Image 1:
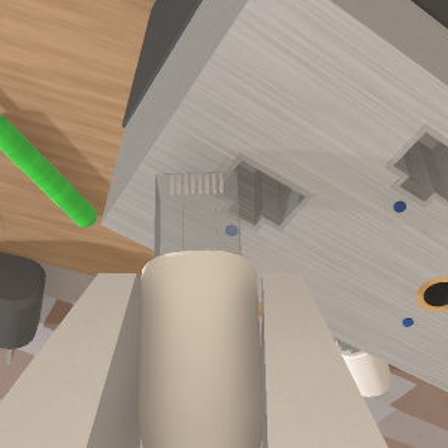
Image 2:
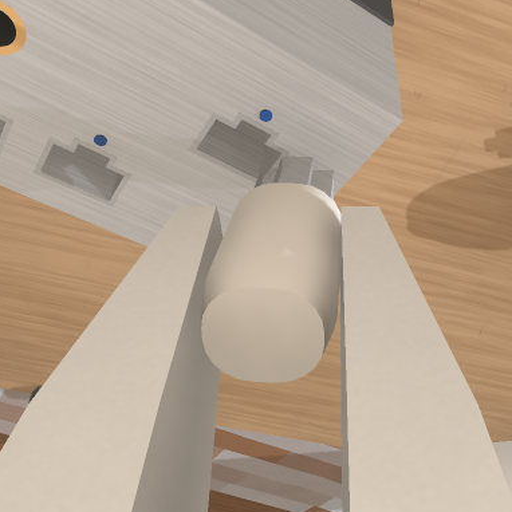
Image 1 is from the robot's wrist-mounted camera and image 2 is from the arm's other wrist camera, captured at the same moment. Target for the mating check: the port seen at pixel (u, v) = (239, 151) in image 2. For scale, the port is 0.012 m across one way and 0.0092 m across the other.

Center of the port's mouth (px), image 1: (261, 194)
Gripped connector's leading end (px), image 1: (197, 185)
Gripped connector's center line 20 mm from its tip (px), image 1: (200, 307)
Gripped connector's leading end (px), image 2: (298, 188)
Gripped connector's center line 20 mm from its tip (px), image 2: (284, 244)
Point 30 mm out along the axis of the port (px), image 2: (217, 293)
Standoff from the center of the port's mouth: 3.9 mm
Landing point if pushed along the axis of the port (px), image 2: (298, 172)
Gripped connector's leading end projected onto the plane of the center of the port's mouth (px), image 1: (199, 170)

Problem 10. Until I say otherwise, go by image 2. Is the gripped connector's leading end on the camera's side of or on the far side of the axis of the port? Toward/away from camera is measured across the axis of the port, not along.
Far side

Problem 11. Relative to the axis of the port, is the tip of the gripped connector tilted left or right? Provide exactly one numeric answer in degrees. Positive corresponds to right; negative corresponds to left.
+5

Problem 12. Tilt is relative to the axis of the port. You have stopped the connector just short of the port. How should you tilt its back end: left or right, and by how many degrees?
Right, 5°

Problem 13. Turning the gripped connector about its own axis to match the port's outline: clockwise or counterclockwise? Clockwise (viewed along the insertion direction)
Clockwise

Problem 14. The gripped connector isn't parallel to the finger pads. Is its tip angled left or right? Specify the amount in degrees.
3 deg right

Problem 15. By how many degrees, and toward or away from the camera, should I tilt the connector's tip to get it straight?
18 degrees, toward the camera.

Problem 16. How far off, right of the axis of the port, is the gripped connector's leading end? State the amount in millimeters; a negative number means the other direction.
+10.0

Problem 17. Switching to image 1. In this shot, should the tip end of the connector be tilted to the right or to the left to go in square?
It should be tilted to the right.
